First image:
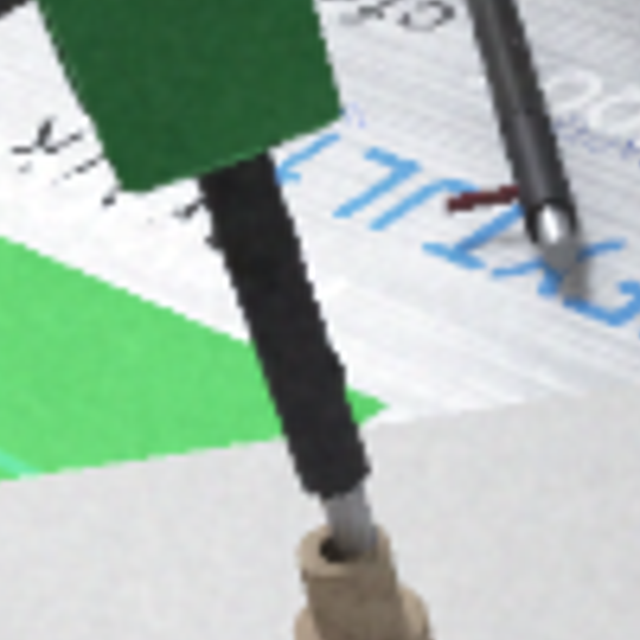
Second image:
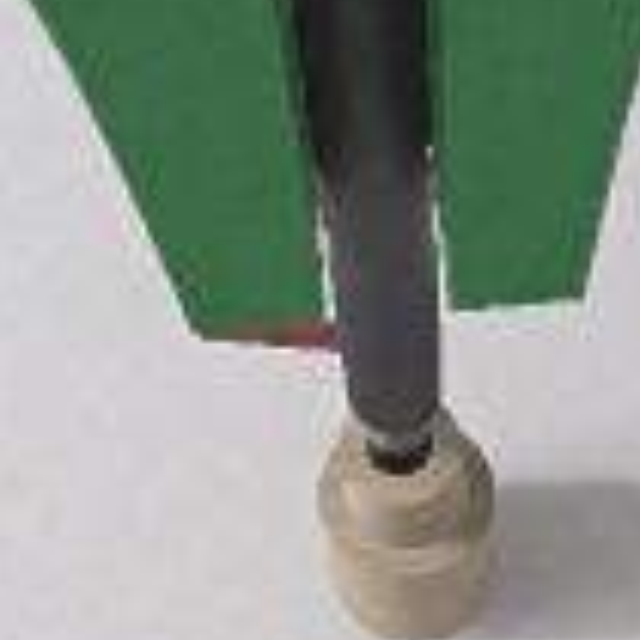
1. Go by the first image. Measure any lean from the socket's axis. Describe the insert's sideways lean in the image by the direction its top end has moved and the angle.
Left, 4.8°

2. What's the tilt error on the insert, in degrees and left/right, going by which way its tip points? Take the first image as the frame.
4.8° right

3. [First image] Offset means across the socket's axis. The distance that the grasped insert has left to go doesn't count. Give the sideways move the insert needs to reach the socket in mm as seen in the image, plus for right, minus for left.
-1 mm

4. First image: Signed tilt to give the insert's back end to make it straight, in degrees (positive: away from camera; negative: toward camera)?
+1.5°
